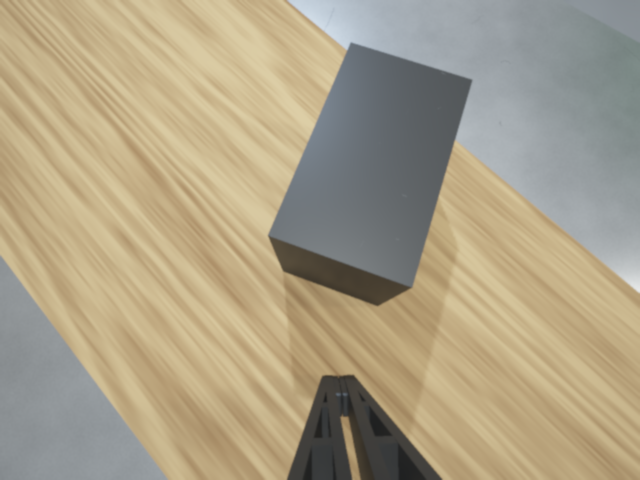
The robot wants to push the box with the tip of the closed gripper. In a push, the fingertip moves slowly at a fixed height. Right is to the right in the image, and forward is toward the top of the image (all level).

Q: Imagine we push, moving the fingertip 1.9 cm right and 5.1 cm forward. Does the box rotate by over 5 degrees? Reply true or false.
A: true
